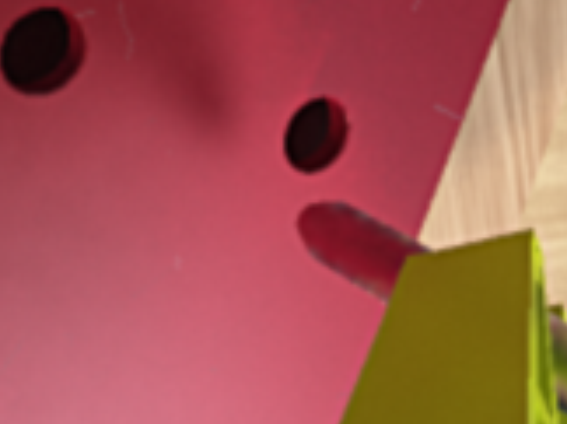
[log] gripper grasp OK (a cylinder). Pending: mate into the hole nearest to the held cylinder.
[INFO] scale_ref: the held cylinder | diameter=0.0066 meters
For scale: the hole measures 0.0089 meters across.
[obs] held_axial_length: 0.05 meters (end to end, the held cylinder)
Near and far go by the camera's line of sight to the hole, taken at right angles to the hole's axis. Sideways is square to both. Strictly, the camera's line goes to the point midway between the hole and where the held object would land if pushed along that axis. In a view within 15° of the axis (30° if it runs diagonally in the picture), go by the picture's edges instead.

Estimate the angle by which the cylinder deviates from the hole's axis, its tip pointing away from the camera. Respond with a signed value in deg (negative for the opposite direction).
0
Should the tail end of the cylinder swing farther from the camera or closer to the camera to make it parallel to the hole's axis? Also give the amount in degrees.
0°
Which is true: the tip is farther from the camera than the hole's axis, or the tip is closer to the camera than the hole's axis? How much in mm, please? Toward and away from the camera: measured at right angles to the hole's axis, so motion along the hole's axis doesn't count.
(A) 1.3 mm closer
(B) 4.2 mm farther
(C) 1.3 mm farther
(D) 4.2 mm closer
D
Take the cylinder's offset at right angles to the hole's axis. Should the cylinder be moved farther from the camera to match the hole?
Yes
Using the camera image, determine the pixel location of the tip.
[311, 220]
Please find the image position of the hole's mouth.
[317, 135]
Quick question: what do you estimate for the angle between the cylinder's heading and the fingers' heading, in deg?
45
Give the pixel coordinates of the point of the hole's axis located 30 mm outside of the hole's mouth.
[480, 218]
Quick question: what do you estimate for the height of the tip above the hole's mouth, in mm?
11.7
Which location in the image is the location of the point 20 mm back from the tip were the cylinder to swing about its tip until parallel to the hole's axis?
[424, 287]
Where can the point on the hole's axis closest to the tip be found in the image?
[375, 164]
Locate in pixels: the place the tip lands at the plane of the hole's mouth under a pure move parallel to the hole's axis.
[255, 186]
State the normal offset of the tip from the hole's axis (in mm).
9.4
